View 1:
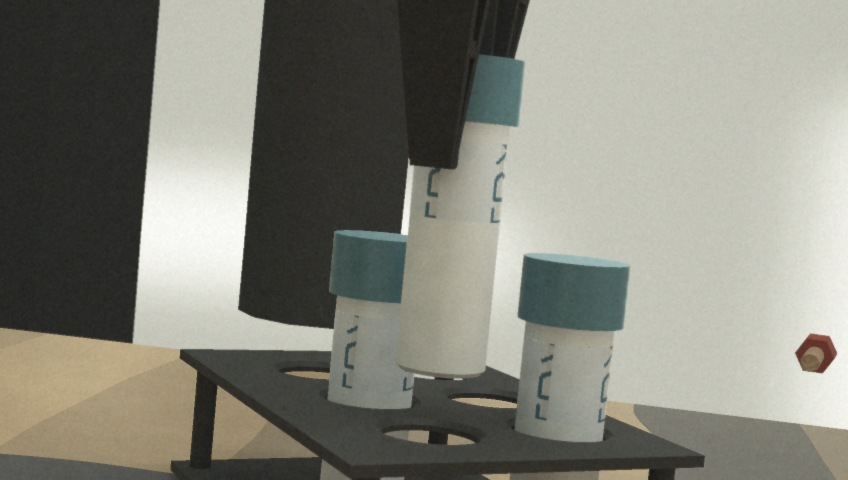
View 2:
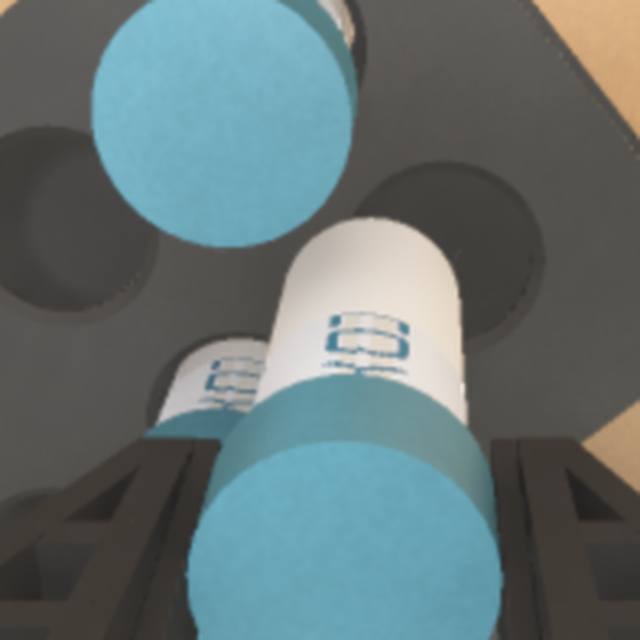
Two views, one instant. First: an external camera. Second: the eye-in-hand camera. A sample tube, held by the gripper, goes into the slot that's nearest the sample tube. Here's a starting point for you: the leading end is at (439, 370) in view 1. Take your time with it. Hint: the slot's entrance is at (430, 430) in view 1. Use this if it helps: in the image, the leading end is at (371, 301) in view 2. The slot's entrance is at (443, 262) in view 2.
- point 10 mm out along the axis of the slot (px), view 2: (444, 291)

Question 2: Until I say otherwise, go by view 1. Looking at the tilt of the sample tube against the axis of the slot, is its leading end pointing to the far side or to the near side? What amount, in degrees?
0°
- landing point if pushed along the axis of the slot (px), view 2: (374, 271)
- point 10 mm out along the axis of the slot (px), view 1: (435, 379)
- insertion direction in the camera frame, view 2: [0.00, -0.44, 0.90]

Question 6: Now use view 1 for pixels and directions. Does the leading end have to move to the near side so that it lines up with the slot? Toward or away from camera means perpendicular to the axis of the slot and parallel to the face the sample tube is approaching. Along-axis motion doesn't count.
yes

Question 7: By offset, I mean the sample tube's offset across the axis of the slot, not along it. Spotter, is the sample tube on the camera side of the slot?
No
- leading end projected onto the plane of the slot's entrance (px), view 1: (434, 422)

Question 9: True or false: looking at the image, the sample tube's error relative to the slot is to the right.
True

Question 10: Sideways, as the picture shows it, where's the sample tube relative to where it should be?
Too far right
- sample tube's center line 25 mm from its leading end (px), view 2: (363, 391)
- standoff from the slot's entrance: 10 mm
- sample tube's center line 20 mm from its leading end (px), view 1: (449, 269)

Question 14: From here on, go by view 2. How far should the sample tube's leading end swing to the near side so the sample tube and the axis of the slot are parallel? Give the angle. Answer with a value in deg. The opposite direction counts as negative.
0

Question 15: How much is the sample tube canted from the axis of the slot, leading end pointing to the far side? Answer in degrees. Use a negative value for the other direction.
0
